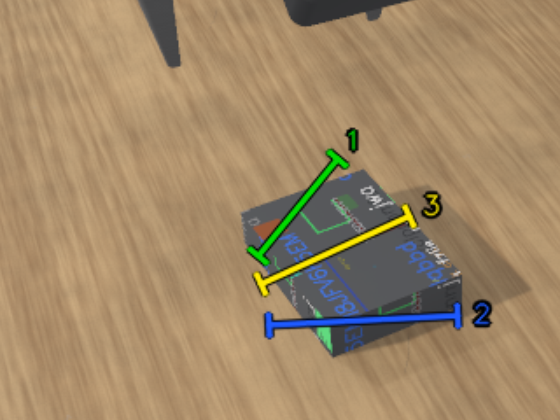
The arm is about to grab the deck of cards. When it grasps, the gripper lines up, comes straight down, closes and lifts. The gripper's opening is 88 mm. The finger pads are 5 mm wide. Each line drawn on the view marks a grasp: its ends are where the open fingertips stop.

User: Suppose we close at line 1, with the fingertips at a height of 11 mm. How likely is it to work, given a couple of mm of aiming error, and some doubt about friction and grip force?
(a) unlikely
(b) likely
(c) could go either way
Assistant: a
